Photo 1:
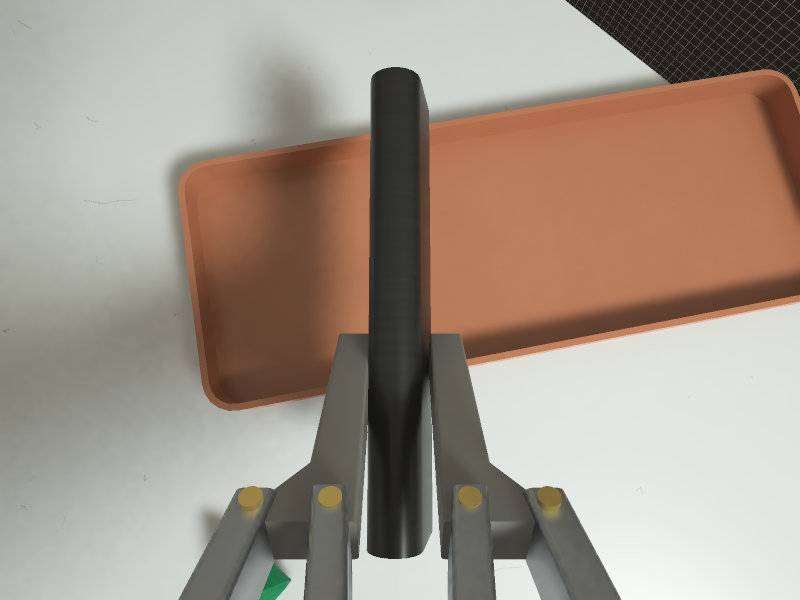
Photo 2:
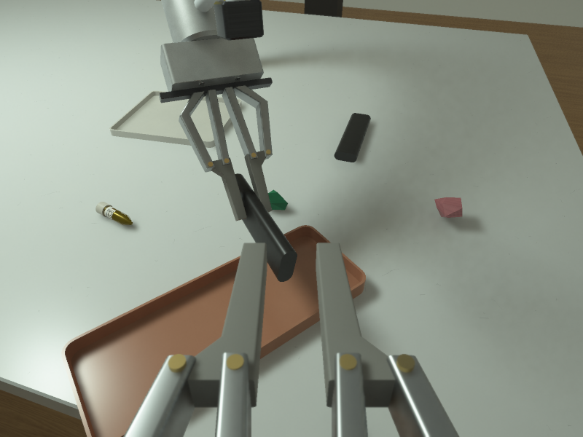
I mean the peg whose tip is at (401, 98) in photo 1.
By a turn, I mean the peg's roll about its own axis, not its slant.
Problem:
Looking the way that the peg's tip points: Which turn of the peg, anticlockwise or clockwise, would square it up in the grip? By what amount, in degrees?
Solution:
clockwise, 10°
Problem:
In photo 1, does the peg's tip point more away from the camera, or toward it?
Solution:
away
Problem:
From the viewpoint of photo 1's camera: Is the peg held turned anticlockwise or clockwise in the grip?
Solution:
anticlockwise
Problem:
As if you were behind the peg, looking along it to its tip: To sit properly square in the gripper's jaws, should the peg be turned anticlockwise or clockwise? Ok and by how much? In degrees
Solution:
clockwise, 10°
